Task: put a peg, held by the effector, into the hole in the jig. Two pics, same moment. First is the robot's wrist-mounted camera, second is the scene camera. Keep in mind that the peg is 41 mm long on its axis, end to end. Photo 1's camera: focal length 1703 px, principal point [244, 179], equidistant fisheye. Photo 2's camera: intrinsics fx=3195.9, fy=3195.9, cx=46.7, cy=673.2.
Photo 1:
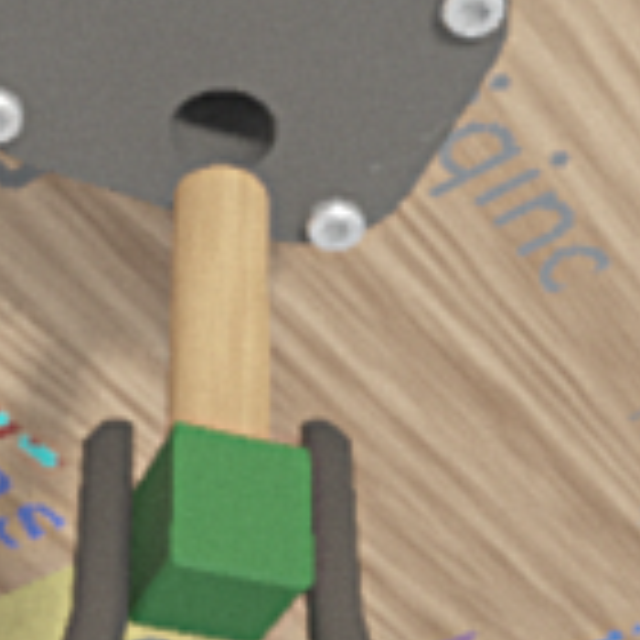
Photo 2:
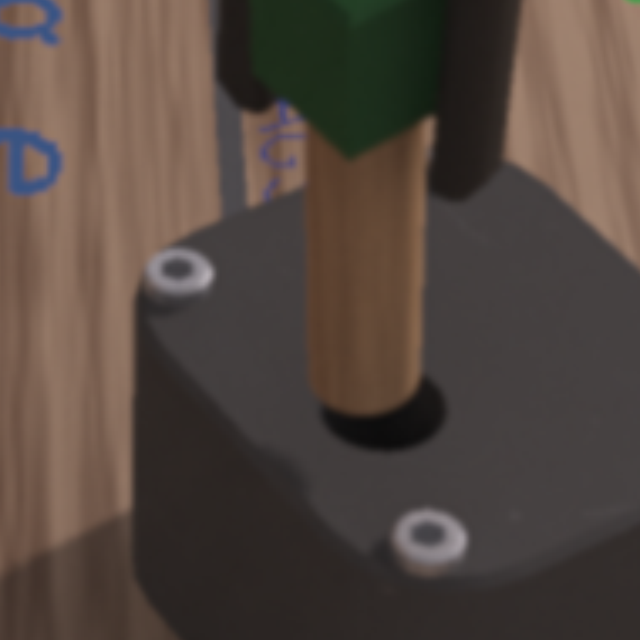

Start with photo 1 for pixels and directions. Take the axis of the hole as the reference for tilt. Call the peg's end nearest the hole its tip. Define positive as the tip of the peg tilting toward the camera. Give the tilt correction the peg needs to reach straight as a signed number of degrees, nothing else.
-6

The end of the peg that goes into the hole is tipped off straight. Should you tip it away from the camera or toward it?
away

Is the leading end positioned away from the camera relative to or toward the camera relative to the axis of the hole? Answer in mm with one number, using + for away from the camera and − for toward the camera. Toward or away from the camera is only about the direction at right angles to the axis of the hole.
+3.0

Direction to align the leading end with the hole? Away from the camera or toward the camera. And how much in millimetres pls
toward, 3.0 mm
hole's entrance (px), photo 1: [222, 131]
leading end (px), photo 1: [220, 199]
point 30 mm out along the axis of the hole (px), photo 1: [222, 377]
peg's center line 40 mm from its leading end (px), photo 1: [217, 594]
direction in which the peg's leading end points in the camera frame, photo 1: [0.00, -0.73, 0.69]
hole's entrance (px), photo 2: [382, 406]
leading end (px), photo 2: [363, 372]
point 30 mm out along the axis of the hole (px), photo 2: [411, 94]
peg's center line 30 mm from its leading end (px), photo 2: [365, 71]
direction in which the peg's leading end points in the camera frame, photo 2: [0.07, 0.60, 0.80]
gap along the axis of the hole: 5.8 mm
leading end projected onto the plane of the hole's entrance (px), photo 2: [358, 428]
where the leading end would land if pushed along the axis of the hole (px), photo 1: [220, 157]

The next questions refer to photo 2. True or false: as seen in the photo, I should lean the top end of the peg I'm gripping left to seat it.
False

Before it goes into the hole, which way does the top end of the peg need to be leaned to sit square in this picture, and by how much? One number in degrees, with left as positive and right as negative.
-3°
